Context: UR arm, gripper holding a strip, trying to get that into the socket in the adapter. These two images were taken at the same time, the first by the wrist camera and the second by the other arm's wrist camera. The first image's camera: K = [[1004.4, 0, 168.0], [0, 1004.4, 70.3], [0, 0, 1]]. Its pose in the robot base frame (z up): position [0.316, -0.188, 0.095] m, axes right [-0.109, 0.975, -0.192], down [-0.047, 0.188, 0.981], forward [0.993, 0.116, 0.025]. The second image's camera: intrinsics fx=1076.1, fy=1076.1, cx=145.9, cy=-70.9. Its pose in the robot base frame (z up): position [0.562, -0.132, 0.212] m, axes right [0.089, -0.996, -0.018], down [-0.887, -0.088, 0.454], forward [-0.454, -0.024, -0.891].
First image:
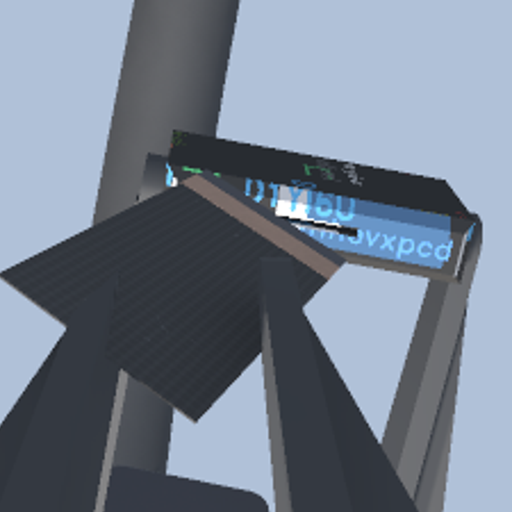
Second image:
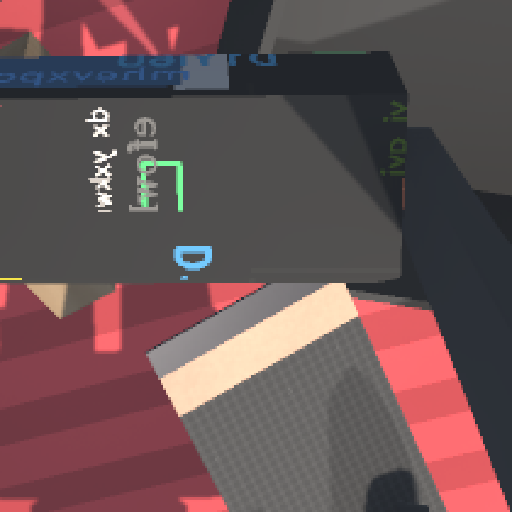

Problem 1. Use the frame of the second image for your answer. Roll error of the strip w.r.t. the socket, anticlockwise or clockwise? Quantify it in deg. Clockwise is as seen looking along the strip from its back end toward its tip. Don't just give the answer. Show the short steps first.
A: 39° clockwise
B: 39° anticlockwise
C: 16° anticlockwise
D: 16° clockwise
Across its tip, its midline runs from (150, 349) to (324, 252)
Matched to the socket, that would run from (147, 332) to (331, 268)
So it's rolled about 16° clockwise
So: D
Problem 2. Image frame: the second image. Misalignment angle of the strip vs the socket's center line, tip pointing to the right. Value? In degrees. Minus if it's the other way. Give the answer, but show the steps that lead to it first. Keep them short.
Tip at (238, 300)
30 mm back along its center line: (328, 484)
If it were straight, that would be at (240, 501)
The difference has a component of 88.5 px to the right
At about 7.87 px/mm, that's 88.5 / 7.87 = 11.2 mm
Its back end leans asin(11.2 / 30) = 22° that way, so its tip points to the left
So: -22
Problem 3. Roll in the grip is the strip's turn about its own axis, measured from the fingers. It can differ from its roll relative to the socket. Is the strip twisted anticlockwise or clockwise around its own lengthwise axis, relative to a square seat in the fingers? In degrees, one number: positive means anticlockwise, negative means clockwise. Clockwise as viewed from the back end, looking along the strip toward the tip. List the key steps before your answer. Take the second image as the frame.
Across its tip, its midline runs from (150, 349) to (324, 252)
Square in the fingers, that would run from (150, 318) to (332, 282)
So it's rolled about 29° clockwise
So: -29
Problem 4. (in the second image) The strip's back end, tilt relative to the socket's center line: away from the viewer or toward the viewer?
Away
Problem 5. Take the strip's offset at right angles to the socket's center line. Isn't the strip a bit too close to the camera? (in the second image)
No
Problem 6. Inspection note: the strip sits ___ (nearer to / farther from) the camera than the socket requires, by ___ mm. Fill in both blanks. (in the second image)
Farther from, 3.1 mm
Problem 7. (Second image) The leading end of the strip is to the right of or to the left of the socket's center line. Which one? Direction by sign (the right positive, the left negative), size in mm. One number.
+1.5
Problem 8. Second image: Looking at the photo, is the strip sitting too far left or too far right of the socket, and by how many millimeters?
Too far right, 1.5 mm
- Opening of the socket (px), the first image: (278, 218)
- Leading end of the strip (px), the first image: (274, 214)
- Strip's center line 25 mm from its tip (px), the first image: (213, 258)
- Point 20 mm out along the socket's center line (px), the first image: (286, 266)
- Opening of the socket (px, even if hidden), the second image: (224, 261)
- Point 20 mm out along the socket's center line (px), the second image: (226, 404)
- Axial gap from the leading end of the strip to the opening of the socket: 7.5 mm
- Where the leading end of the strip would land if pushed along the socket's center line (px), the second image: (238, 246)
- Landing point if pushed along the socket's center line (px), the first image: (271, 198)
